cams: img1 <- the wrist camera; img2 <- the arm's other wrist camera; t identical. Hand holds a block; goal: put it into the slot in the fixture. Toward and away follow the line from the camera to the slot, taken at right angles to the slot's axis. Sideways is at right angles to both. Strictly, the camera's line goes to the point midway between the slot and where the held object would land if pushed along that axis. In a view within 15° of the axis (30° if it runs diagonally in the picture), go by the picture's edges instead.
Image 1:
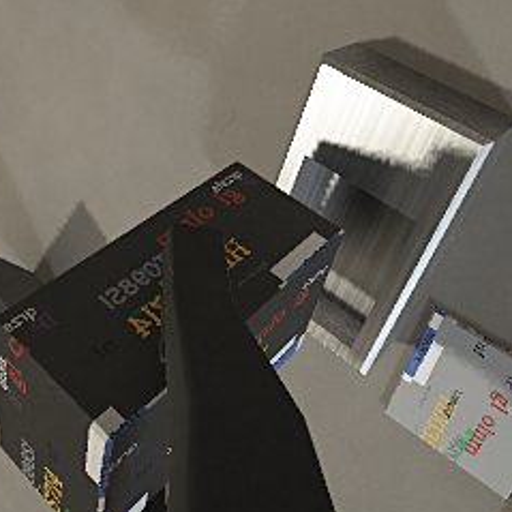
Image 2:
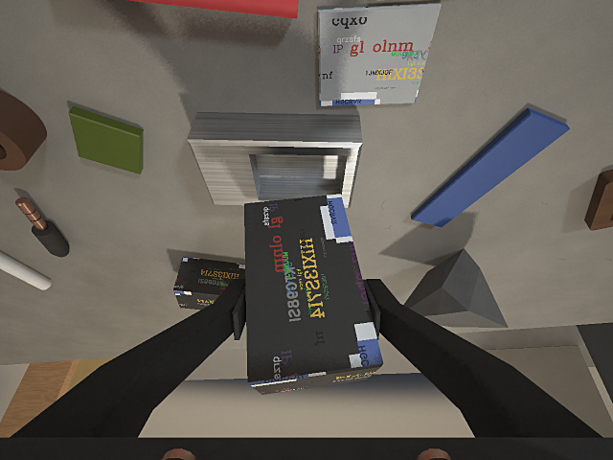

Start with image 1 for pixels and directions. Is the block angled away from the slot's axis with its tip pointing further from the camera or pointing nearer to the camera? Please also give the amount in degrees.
Nearer, 9°

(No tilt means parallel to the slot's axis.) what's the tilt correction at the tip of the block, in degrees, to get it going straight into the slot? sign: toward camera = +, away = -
-9°

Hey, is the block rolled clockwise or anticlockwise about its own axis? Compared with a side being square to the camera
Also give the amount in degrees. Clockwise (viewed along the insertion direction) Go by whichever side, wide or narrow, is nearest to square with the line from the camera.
Anticlockwise, 22°

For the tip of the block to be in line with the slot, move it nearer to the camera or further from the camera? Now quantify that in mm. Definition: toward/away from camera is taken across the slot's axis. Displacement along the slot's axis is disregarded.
Nearer, 1.7 mm

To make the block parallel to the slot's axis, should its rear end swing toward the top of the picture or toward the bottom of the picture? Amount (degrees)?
Up, 3°

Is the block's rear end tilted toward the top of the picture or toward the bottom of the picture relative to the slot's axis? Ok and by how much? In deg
Down, 3°

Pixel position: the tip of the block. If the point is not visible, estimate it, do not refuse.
(270, 255)

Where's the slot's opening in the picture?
(328, 253)

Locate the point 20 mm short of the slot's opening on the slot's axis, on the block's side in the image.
(286, 286)

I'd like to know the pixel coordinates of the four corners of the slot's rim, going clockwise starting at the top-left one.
(304, 154), (417, 222), (350, 348), (256, 278)

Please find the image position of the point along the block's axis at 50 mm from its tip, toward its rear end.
(115, 385)

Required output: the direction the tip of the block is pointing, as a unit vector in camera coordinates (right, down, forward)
[0.68, -0.37, 0.64]

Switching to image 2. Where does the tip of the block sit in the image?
(294, 218)

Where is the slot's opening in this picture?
(298, 180)

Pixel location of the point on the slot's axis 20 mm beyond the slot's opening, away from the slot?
(296, 215)

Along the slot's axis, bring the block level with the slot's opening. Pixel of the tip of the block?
(295, 191)

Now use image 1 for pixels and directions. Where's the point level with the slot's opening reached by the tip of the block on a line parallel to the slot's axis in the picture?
(304, 231)
